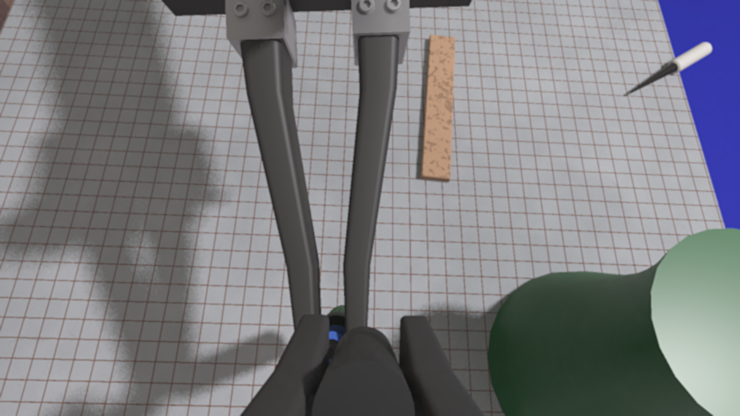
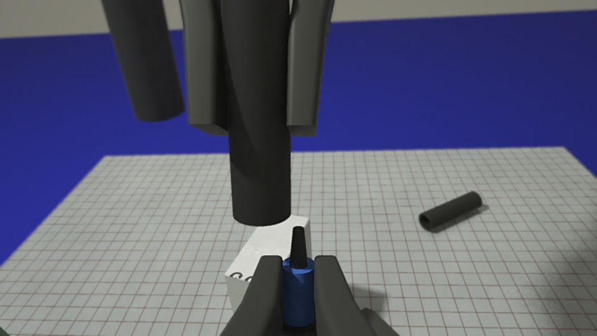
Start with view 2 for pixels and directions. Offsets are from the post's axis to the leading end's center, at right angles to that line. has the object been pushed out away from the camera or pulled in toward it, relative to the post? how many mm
pushed out away from the camera, 1.0 mm
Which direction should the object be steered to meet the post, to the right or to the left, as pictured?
It should be steered to the right.
